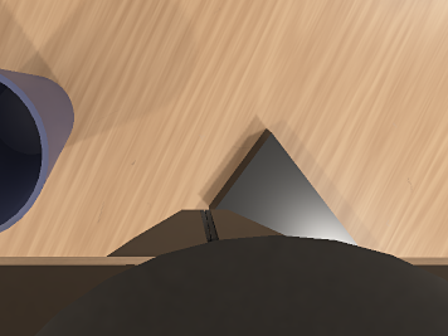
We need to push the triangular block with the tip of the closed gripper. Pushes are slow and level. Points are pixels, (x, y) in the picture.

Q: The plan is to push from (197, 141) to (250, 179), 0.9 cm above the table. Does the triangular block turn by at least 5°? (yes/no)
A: no

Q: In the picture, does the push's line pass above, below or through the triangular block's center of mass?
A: Through it

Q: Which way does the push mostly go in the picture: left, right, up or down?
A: right
